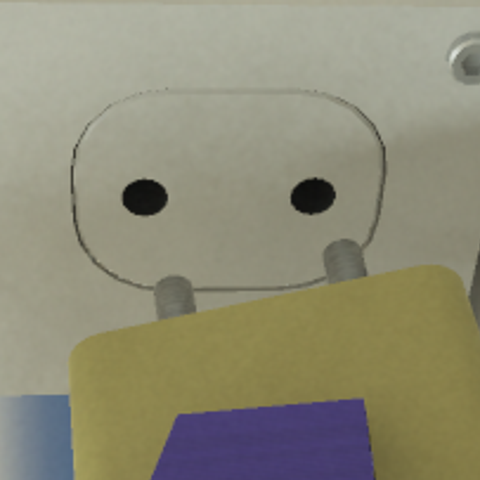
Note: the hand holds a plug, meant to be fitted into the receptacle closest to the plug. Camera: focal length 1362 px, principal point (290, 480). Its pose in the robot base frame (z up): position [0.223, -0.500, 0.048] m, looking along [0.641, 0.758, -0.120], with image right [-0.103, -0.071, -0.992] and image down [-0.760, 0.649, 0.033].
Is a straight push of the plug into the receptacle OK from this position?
No. Swing the plug's tail end 2° to the left, pivoting on its tip. Roll it 13° clockwise, as seen from its tail end. Shift the plug 2 mm to the left and 3 mm nearer to the camera. Then slide it straight in.

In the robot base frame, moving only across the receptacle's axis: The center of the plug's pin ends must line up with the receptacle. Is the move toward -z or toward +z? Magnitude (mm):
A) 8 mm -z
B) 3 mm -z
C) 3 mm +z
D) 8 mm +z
C

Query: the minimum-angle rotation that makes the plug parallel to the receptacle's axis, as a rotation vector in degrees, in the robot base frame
[0, 2, 1]

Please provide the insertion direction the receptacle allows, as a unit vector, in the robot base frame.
[1.00, 0.00, 0.00]
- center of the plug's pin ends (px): (257, 269)
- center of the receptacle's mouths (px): (229, 197)
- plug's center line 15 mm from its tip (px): (275, 366)
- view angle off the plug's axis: 42°
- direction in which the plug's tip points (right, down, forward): [-0.14, -0.77, 0.62]
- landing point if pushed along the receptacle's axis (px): (250, 219)
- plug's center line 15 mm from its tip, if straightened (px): (269, 365)
